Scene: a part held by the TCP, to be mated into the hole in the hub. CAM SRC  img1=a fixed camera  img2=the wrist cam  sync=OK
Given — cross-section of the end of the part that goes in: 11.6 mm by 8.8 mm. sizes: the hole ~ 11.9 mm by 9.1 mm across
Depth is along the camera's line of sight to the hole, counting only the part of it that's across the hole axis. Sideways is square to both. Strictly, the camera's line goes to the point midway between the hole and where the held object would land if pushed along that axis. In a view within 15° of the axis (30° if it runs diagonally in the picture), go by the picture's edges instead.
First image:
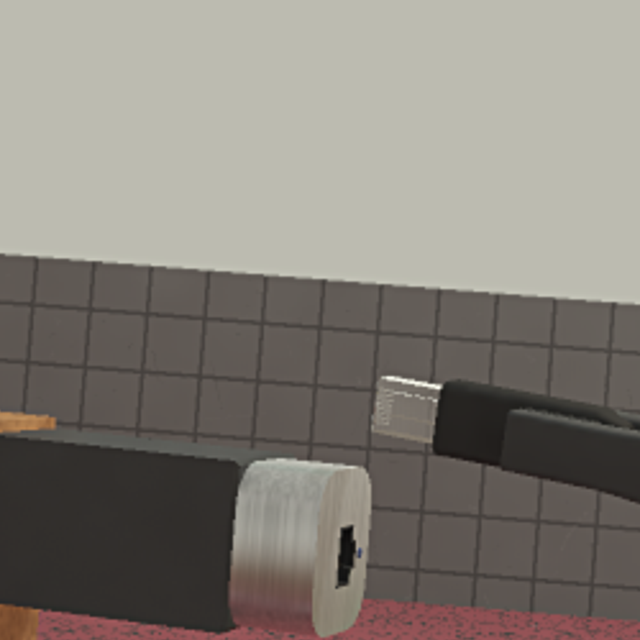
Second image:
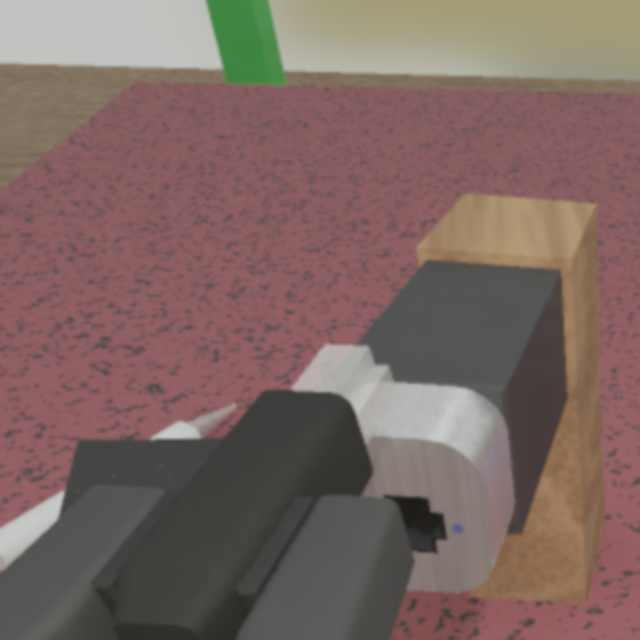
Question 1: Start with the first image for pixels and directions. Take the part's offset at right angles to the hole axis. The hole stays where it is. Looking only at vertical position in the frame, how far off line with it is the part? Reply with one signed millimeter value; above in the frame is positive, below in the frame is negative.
+33 mm
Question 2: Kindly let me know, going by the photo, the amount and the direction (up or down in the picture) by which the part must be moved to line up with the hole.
Down, 33 mm
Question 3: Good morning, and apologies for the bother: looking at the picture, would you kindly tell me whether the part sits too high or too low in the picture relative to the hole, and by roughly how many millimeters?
Too high, by 33 mm
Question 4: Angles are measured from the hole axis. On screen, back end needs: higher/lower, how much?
Higher, 5°
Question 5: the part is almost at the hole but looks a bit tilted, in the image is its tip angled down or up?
its tip is angled up.
